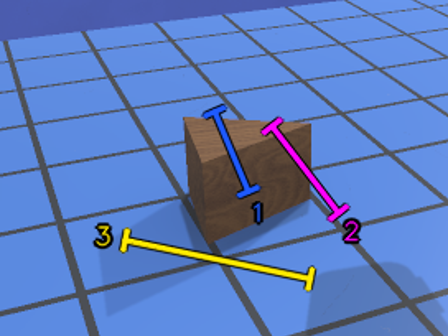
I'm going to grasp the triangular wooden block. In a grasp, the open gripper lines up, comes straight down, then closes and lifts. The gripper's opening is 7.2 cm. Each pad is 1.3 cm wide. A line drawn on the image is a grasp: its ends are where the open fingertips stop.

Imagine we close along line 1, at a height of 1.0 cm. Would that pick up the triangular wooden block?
No
